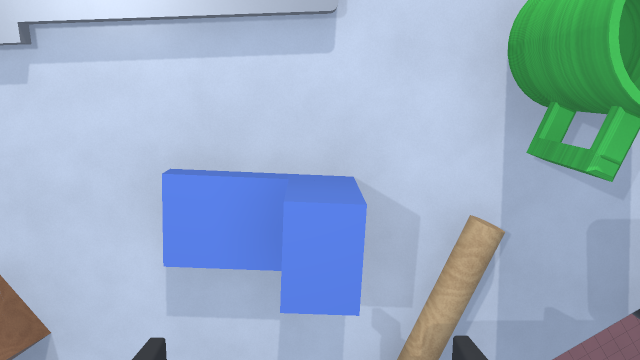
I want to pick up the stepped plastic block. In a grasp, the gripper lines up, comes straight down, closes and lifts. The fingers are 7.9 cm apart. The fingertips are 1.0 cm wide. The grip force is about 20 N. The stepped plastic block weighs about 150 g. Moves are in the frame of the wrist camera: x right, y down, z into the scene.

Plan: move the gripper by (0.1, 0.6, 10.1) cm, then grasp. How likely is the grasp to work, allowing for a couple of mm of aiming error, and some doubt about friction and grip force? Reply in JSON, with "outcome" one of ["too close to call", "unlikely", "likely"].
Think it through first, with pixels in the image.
Open fingertips: (234, 291) and (396, 290)
Their height above the table: 4.5 cm
Way in: clear.
The fingers overlap it by 1.9 cm from their tips.
Width at the pads: 3.5 cm
Once gripped, the pads press on it head-on.
Weight: about 150 g
Center of mass: (290, 231), 2.9 cm horizontally from the middle of where it's gripped
The pads can hold that.
Answer: {"outcome": "likely"}

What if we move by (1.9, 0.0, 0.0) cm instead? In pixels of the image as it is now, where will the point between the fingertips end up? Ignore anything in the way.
(379, 353)

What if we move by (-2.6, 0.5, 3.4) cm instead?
(236, 331)

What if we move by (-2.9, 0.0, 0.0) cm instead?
(206, 353)

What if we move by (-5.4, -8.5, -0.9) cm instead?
(99, 35)

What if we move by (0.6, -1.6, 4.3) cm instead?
(328, 266)
